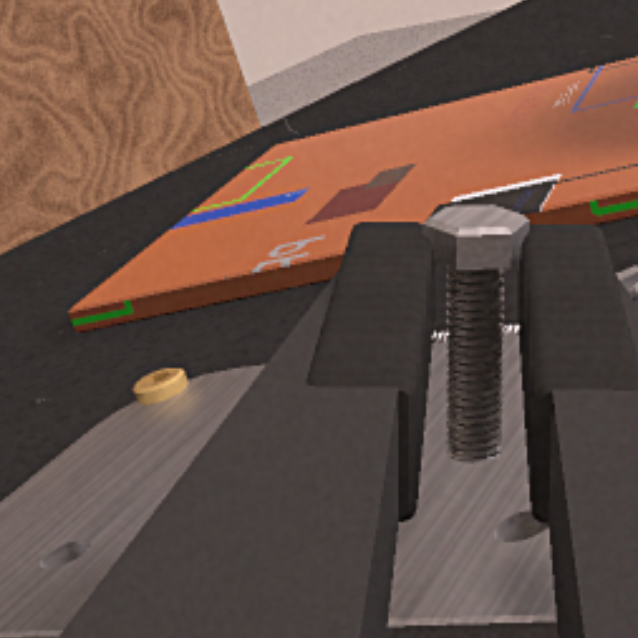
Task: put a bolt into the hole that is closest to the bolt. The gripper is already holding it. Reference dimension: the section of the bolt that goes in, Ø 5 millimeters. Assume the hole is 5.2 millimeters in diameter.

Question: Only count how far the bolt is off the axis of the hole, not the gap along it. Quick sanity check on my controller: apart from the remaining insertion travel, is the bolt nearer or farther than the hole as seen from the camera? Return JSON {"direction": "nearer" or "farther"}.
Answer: {"direction": "farther"}
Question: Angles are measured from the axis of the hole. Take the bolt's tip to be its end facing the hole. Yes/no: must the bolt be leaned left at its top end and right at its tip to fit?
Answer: yes
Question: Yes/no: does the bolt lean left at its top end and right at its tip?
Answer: no
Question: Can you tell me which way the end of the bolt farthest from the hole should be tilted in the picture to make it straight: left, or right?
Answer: Left
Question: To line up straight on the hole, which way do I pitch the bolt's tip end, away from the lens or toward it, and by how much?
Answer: Toward the lens, 2°
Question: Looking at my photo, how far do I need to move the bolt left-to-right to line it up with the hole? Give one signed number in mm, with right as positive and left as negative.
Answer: +2.1 mm
